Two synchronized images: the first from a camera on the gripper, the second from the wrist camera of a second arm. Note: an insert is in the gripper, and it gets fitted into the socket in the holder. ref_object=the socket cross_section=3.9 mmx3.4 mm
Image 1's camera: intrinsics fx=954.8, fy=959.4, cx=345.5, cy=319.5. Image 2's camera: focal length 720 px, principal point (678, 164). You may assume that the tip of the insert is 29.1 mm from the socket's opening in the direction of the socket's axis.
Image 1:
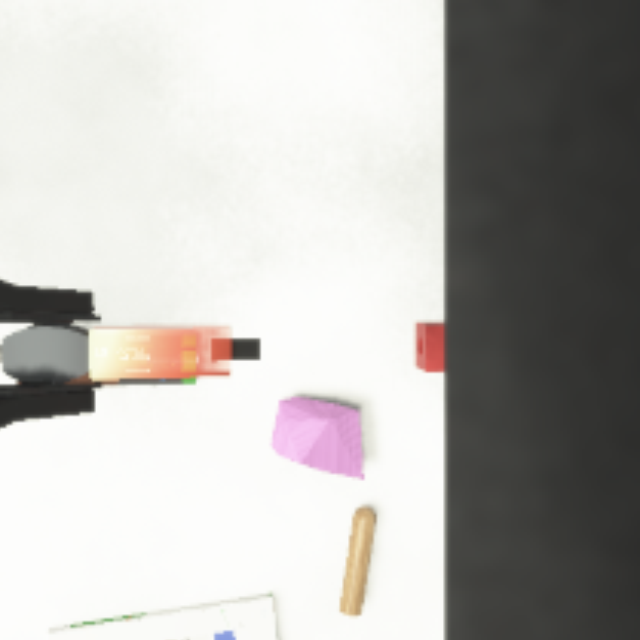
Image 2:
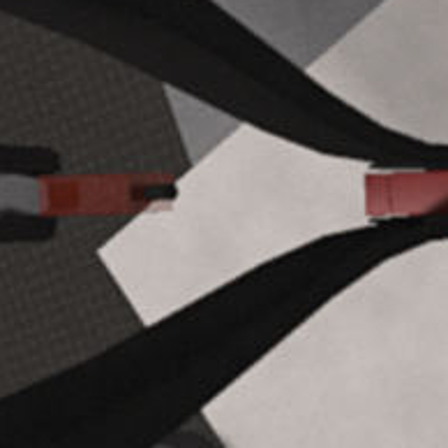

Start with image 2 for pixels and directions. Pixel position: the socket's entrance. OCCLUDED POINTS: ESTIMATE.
(378, 193)
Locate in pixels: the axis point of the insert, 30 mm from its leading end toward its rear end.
(42, 196)
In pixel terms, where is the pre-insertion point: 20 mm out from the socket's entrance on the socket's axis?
(292, 196)
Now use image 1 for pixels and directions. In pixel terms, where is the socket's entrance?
(420, 346)
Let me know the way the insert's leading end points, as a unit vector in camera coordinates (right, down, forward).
[0.99, -0.01, 0.13]
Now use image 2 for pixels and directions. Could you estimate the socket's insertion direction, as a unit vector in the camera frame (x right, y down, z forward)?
[0.98, -0.03, -0.22]
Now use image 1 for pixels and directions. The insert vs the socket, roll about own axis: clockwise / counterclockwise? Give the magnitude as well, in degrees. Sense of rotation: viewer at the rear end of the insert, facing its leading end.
Can't tell exactly from this view: somewhere between 34° clockwise and 14° counterclockwise. I'd look again from closer, or from another side.
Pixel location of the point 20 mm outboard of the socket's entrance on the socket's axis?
(307, 348)
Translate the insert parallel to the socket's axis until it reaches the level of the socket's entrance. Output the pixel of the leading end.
(446, 345)
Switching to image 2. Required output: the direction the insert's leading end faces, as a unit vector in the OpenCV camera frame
[0.98, -0.04, -0.22]
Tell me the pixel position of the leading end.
(171, 192)
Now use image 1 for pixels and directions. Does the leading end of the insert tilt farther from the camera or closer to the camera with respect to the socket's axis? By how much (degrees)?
0°
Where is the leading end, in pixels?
(260, 349)
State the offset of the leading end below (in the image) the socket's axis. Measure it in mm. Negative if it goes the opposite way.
0.0
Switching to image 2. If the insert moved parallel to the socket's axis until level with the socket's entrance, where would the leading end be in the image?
(308, 187)
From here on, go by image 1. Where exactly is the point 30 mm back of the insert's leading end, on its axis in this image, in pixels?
(57, 352)
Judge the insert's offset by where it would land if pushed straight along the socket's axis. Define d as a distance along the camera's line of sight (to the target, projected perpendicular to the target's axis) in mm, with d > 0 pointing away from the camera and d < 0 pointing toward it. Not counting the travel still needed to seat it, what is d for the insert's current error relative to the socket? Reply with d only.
-19.5
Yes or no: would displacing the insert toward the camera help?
No
